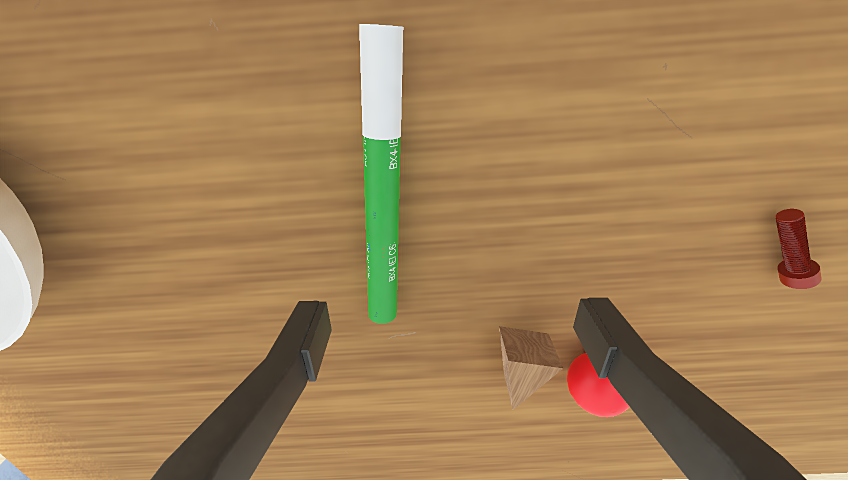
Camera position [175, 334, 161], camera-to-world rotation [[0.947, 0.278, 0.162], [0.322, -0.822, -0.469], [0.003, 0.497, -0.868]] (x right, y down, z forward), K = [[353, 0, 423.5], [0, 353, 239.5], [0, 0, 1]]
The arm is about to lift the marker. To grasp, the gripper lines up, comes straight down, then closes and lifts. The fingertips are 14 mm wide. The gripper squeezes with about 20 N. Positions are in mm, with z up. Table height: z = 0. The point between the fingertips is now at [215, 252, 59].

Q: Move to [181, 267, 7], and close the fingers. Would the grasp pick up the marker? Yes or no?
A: Yes

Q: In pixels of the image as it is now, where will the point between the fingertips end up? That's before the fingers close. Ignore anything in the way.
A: [387, 199]

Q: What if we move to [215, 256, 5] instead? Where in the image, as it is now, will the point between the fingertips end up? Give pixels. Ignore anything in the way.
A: [447, 236]

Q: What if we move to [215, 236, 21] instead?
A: [434, 286]
